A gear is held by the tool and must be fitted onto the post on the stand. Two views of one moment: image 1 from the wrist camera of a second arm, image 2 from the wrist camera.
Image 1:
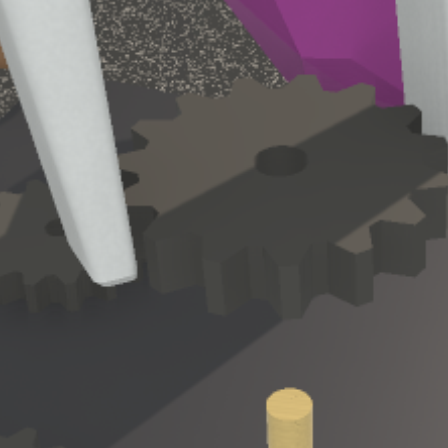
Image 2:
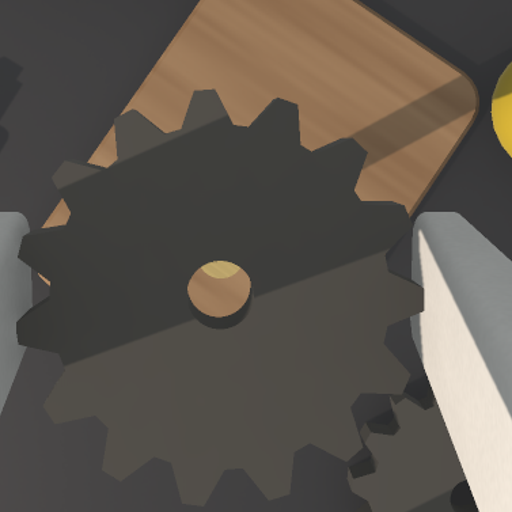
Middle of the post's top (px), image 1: (289, 404)
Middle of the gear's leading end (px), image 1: (284, 211)
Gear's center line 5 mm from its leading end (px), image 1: (282, 183)
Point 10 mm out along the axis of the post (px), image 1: (287, 358)
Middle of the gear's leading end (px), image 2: (218, 284)
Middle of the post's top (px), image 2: (220, 254)
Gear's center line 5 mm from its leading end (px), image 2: (219, 290)
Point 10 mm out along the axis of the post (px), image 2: (220, 261)
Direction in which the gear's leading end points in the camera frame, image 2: [-0.02, 0.08, 1.00]
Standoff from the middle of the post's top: 38.2 mm
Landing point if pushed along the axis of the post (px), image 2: (219, 254)
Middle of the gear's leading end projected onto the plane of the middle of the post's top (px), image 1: (290, 404)
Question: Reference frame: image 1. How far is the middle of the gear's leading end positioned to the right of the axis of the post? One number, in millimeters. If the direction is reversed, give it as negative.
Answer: 0.2
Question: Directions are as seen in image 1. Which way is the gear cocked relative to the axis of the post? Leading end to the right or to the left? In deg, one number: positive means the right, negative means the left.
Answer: 1.4
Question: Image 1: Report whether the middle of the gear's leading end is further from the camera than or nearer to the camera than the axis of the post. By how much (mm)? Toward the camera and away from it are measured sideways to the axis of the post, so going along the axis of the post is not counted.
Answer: 0.1 mm further
